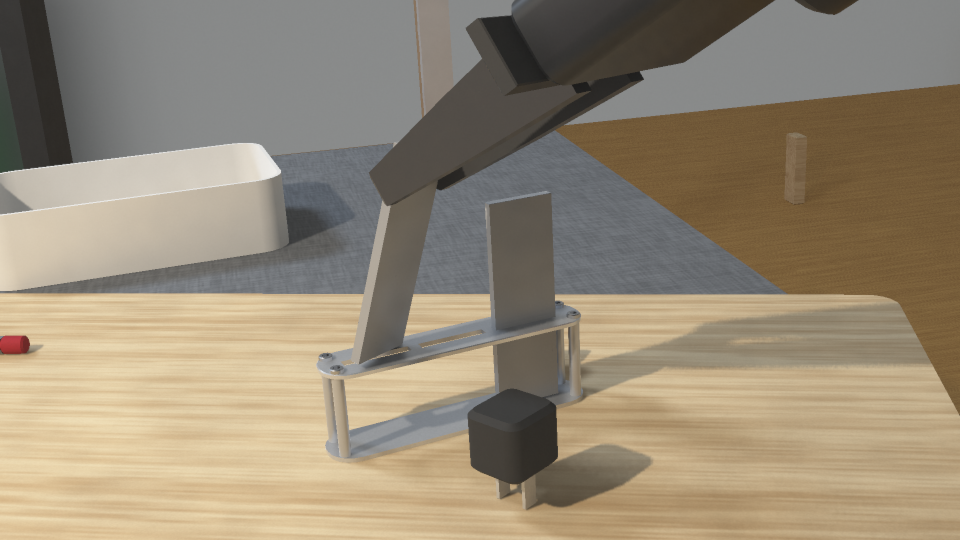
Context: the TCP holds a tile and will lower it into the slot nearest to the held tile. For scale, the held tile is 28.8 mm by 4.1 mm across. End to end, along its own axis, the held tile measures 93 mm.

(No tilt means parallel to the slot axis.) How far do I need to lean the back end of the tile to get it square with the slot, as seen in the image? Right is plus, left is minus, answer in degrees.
-15°
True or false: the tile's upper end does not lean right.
false
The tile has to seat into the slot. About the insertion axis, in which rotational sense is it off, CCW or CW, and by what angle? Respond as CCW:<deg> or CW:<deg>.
CCW:31
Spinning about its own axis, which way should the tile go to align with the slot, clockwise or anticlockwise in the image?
It should go clockwise.
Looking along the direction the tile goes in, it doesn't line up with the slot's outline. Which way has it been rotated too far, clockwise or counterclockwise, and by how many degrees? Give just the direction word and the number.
counterclockwise 31
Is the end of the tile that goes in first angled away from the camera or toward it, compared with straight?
away
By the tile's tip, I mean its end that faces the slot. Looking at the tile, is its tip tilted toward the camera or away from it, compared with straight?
away
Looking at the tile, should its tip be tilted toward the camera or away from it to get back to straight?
toward
